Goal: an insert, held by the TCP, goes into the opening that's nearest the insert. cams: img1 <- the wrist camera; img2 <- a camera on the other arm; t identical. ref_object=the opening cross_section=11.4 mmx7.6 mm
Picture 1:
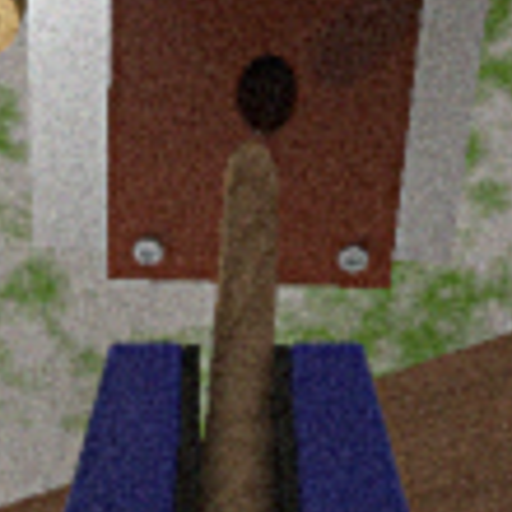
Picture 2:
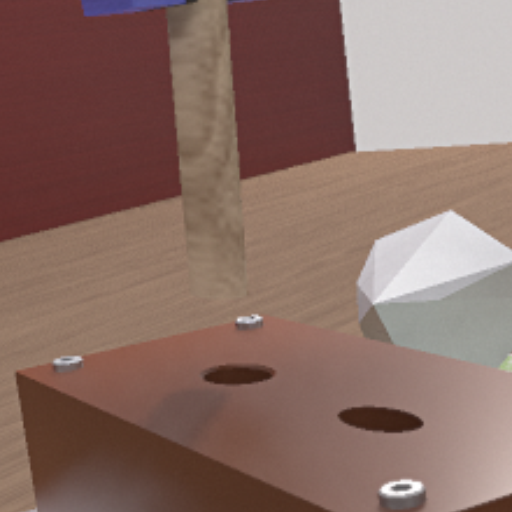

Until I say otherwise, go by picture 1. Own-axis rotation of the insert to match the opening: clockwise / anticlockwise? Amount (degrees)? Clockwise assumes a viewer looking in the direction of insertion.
clockwise, 3°
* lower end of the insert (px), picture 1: (251, 177)
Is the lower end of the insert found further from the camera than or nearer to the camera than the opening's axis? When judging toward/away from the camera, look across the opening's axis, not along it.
further
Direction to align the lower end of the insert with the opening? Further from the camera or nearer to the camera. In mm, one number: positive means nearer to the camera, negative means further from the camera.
5.8
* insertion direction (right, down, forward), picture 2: [0.11, 0.97, 0.20]
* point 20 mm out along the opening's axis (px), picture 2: (216, 211)
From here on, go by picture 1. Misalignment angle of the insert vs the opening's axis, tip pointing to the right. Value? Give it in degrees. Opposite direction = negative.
2
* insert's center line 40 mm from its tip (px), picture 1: (239, 435)
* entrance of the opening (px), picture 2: (237, 373)
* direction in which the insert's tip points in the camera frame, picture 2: [0.06, 0.98, 0.21]
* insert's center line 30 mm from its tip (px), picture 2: (199, 48)
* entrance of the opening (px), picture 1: (267, 95)
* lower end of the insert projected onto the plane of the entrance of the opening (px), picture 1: (250, 136)
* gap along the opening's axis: 9.1 mm
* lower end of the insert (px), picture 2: (219, 293)
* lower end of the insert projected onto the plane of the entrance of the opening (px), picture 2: (228, 363)
